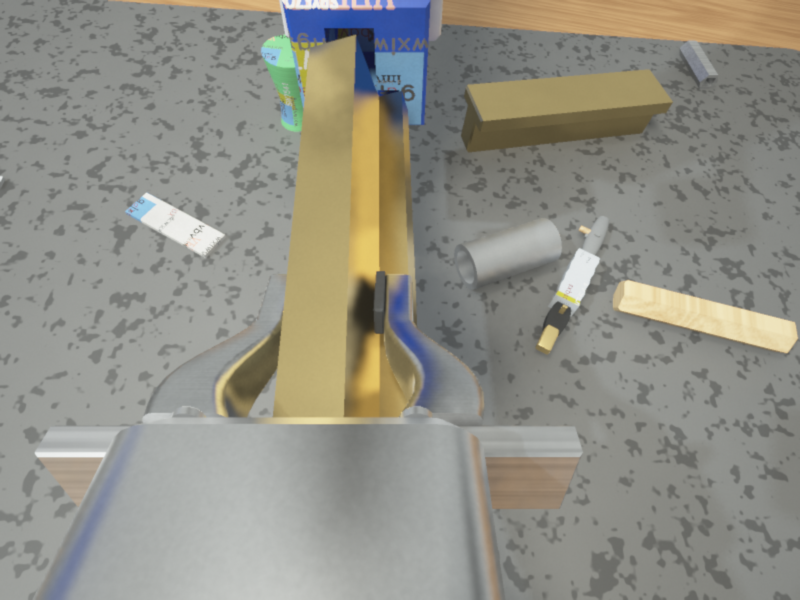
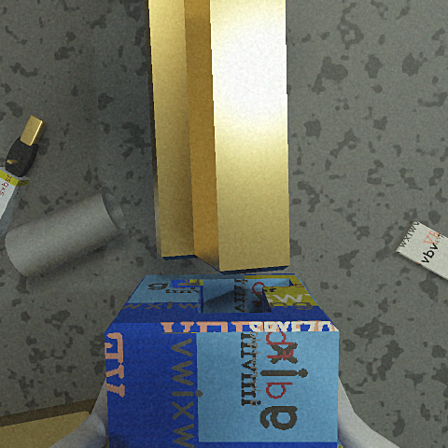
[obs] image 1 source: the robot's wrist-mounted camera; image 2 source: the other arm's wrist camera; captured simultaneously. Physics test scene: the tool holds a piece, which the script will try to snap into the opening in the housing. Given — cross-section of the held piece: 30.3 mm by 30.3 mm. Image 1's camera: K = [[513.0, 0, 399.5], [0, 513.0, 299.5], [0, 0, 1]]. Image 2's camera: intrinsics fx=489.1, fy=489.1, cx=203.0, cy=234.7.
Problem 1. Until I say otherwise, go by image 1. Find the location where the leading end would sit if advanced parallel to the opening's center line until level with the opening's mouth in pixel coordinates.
(351,64)
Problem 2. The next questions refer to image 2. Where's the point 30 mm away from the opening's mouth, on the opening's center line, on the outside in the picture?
(230,164)
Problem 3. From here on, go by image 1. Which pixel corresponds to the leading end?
(350,81)
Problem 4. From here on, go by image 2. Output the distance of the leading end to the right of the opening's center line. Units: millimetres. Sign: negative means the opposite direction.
0
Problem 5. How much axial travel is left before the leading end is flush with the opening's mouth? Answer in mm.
8 mm
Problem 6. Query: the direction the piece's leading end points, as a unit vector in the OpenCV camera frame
[0.04, 0.99, 0.12]
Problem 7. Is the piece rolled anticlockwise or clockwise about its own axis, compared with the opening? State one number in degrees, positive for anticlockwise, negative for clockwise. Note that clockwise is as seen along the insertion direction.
15
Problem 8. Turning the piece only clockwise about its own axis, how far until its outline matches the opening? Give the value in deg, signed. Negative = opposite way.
15
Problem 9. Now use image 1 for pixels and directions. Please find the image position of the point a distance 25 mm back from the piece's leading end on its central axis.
(348,137)
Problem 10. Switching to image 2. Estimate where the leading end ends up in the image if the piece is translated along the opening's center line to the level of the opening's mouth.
(233,296)
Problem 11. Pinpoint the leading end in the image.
(233,261)
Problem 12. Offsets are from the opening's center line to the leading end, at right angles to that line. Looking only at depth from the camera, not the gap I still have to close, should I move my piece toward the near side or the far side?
Toward the far side.
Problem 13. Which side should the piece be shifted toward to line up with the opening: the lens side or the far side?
the far side
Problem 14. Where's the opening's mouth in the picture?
(231,293)
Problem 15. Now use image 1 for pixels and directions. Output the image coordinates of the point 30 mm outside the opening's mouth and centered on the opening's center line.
(348,136)
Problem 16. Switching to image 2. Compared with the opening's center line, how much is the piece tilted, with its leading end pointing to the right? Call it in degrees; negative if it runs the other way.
1
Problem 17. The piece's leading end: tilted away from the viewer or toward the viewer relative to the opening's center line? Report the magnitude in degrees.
0°
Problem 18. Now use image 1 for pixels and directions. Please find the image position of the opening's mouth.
(352,72)
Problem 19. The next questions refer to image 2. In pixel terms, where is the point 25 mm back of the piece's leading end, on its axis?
(229,149)
